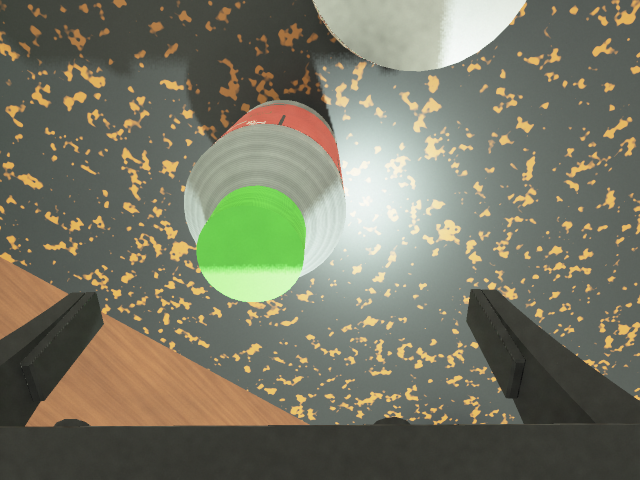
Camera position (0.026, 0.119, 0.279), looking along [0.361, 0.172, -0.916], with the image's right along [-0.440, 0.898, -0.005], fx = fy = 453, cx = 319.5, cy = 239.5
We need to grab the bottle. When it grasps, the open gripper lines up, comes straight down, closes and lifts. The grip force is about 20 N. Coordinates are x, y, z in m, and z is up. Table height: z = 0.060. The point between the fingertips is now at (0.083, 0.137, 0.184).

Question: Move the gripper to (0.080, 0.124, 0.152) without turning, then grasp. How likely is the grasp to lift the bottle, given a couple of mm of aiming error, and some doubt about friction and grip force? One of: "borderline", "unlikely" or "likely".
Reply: likely
